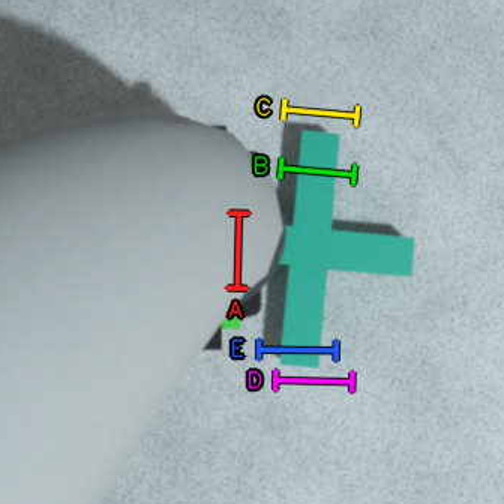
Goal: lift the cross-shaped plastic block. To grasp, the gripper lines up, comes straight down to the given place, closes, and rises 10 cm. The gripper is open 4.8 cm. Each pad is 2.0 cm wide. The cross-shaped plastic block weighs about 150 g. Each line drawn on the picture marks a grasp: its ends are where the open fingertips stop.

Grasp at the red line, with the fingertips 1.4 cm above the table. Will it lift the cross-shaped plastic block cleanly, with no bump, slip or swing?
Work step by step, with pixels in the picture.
Open fingertips: [237, 288] and [239, 213]
Way in: clear.
The fingers overlap it by 1.5 cm from their tips.
Width at the pads: 2.3 cm
Once gripped, the pads press on it head-on.
Weight: about 150 g
Center of mass: [310, 248], 4.6 cm horizontally from the middle of where it's gripped
The pads can hold that.
Answer: Yes.
